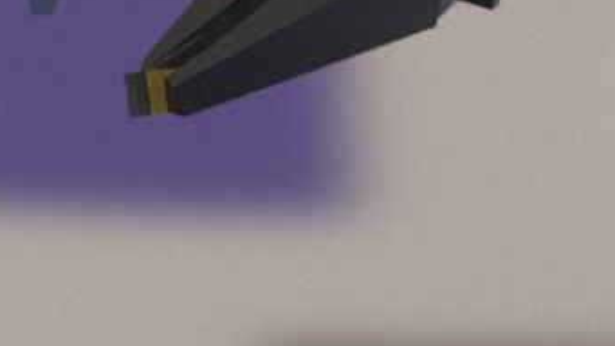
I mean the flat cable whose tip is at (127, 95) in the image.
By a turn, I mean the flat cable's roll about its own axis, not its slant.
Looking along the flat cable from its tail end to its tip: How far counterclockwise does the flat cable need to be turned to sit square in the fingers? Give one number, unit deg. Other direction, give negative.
28
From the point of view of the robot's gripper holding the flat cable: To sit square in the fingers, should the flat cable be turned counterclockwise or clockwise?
Counterclockwise
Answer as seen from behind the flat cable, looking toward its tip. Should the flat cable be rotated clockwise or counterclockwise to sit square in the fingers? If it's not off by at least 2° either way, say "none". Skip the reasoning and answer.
Counterclockwise
